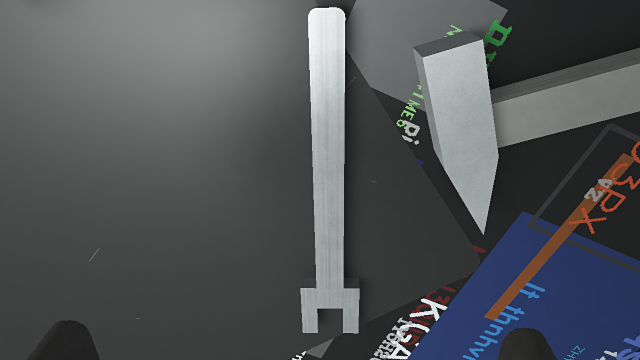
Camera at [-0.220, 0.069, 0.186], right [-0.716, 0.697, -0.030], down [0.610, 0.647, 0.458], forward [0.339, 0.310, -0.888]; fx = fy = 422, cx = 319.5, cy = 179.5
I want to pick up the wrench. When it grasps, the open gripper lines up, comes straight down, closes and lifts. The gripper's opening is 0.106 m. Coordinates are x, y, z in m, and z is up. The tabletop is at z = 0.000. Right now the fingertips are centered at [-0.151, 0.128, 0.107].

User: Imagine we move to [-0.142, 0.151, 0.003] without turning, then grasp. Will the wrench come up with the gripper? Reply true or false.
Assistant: true
